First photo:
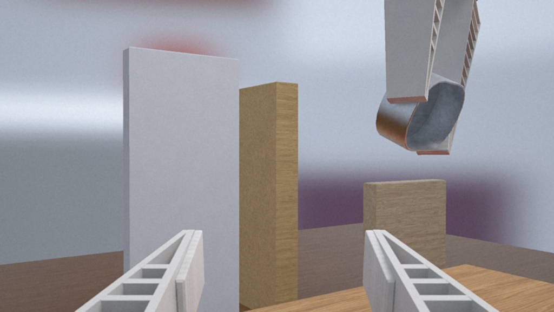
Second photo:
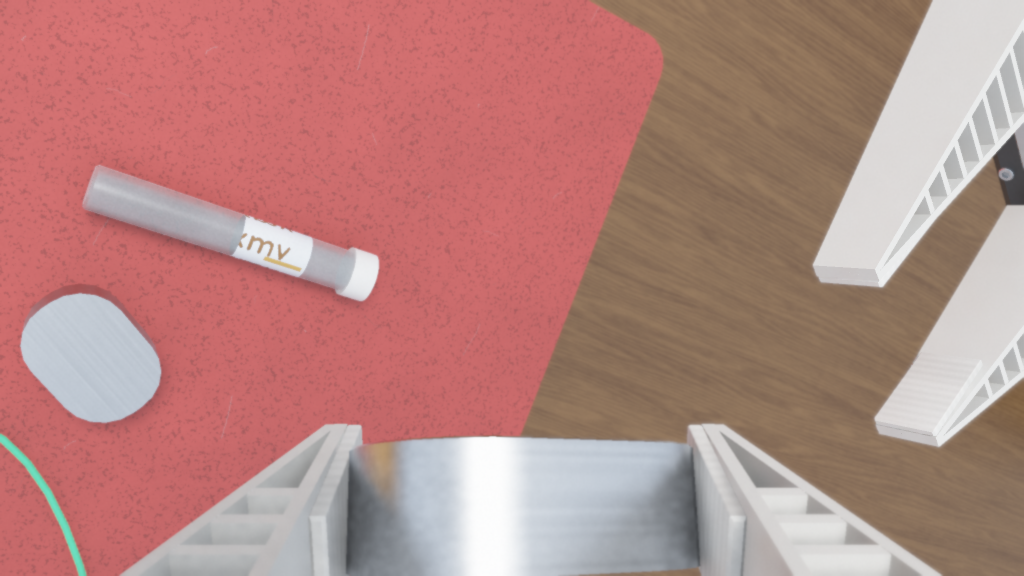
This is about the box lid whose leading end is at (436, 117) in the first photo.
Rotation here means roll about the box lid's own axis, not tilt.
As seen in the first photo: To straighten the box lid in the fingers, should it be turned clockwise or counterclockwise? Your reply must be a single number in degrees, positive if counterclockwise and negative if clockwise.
-27.6
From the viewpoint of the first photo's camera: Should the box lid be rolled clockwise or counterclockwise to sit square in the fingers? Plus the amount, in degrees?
27.6 degrees clockwise
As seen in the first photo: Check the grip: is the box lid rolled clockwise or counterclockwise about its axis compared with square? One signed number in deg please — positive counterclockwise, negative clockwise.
27.6
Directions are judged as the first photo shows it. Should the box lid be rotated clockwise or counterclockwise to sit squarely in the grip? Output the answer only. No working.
clockwise
